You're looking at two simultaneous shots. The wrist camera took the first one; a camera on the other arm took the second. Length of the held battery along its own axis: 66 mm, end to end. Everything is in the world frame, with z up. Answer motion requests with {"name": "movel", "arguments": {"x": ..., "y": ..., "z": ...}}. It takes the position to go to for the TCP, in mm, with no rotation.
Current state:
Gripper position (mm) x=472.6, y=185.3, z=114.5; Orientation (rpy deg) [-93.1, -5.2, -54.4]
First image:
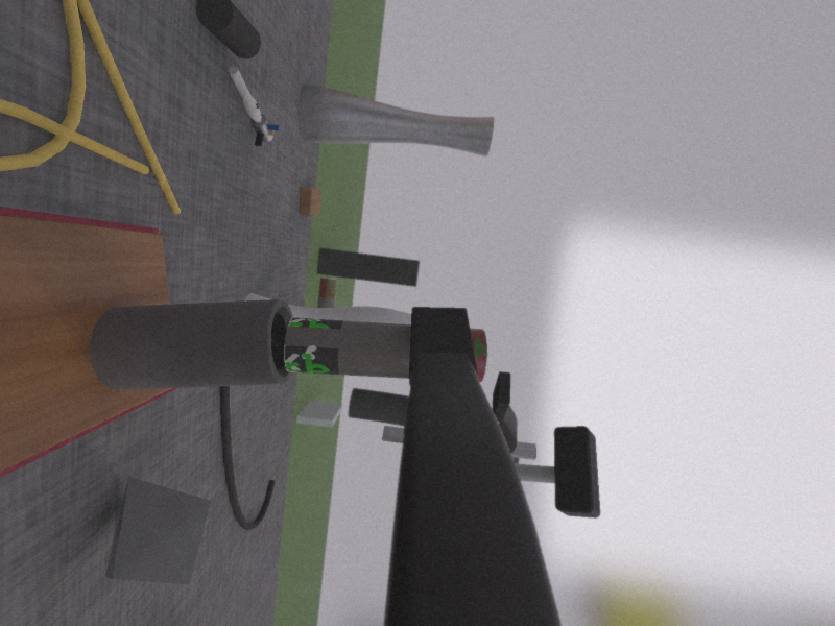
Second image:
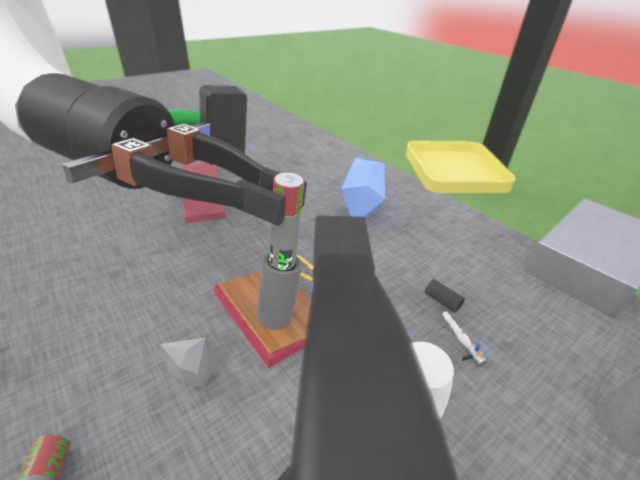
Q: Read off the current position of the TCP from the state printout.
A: x=472.6, y=185.3, z=114.5

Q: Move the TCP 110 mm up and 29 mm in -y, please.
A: {"name": "movel", "arguments": {"x": 472.6, "y": 156.3, "z": 224.5}}
